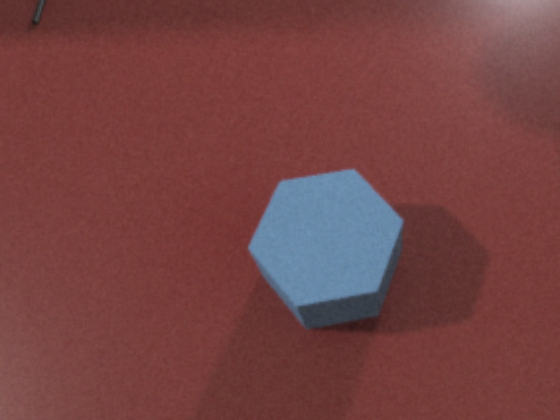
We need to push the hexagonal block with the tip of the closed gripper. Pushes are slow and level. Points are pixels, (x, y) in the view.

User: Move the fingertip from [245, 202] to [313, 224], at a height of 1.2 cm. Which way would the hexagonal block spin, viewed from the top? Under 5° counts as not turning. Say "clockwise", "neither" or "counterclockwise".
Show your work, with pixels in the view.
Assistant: In the view, it goes mostly right.
The center of mass is at [330, 249]. Projected to the push's height, it's at [331, 255].
The push's line passes above the center of mass.
Pushing right, above the center of mass, turns it clockwise.
Answer: clockwise
